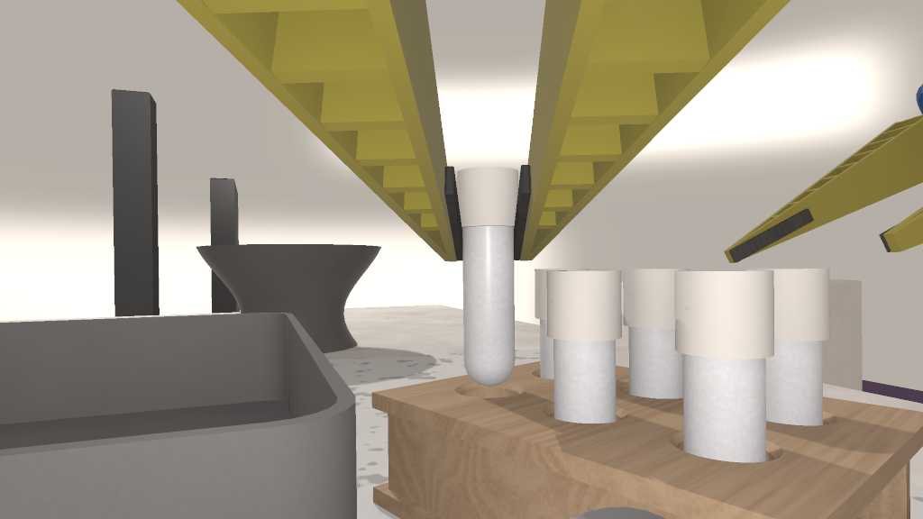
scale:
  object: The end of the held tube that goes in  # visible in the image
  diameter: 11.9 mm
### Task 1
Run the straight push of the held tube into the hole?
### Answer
Yes. It's lined up and straight, so push it straight in.
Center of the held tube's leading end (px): (489, 385)
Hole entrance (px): (489, 389)
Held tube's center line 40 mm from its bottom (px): (487, 214)
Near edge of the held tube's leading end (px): (489, 386)
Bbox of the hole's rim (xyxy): [459, 383, 519, 396]
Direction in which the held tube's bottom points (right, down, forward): [0.01, 1.00, 0.01]
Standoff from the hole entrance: 1.0 mm
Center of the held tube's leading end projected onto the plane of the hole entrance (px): (489, 389)
